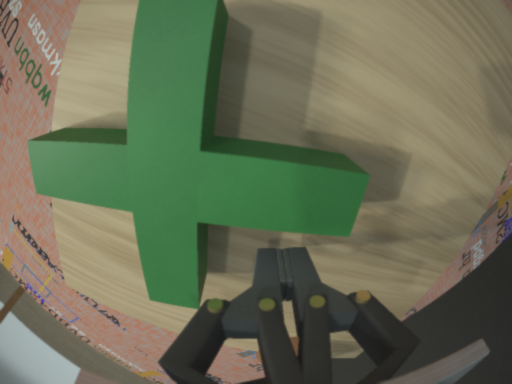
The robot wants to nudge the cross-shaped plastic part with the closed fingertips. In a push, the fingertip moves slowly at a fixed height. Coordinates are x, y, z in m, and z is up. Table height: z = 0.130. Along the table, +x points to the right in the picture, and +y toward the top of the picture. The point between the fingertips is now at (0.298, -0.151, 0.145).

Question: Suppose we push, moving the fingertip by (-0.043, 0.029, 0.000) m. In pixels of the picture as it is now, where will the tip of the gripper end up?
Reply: (167, 196)

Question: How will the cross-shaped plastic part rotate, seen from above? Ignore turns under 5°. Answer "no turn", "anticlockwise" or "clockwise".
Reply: clockwise
